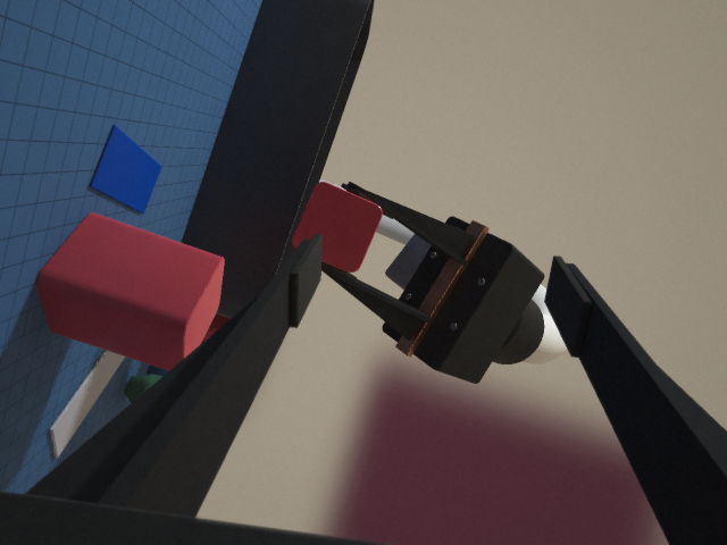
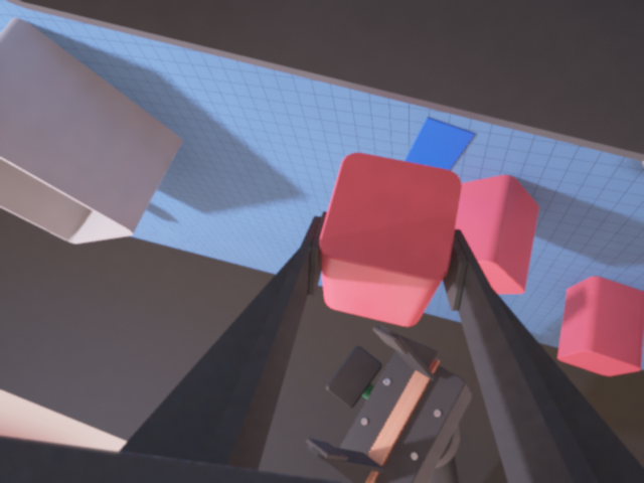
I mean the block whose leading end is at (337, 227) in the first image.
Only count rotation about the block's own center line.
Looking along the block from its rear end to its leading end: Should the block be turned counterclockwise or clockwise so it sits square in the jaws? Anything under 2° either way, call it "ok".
counterclockwise
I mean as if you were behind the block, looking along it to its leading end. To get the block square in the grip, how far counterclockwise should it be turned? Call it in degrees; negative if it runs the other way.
8
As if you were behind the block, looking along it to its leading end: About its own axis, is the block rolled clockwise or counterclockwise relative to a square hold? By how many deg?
8° clockwise
